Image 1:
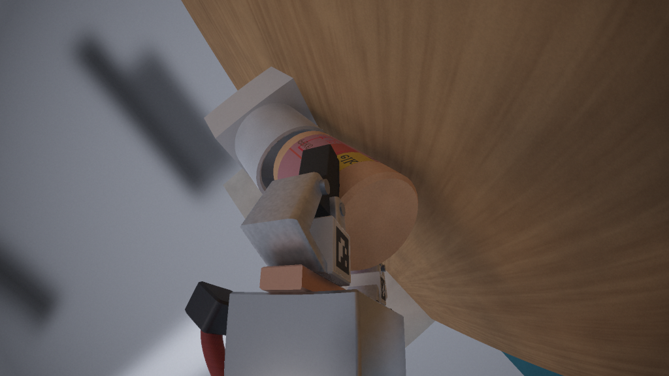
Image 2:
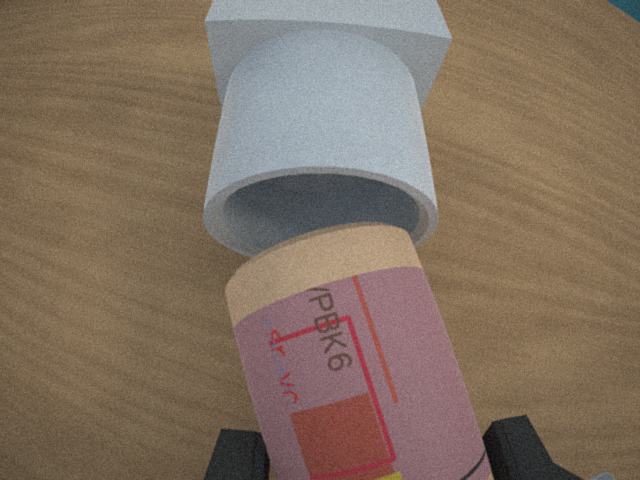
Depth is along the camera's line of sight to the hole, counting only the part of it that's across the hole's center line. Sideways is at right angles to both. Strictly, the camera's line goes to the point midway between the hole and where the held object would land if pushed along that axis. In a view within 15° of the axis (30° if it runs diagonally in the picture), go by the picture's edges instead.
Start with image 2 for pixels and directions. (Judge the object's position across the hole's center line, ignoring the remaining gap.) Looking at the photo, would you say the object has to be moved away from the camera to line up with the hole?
No

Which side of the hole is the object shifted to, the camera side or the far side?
The far side, 5.2 mm.

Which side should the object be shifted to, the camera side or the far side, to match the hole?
The camera side, 5.2 mm.

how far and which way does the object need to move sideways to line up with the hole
0.7 mm right

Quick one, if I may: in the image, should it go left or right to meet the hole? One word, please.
right

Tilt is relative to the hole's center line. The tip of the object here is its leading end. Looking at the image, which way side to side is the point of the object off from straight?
Left
